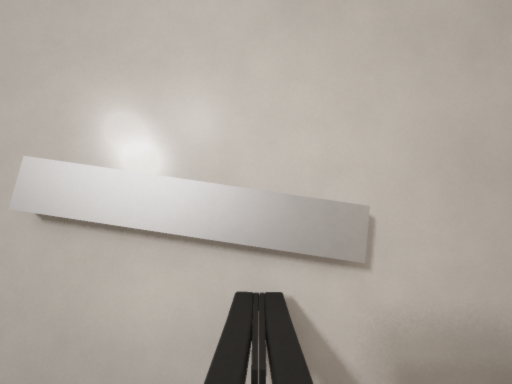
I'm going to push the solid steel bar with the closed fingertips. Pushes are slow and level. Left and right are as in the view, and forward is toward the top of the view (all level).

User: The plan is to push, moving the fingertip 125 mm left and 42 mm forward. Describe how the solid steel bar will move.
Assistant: It slides along with almost no turn.

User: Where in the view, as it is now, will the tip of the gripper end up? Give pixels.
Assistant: (2, 208)

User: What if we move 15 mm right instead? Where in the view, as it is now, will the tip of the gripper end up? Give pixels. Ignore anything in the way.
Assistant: (291, 300)

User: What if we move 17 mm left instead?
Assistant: (221, 300)
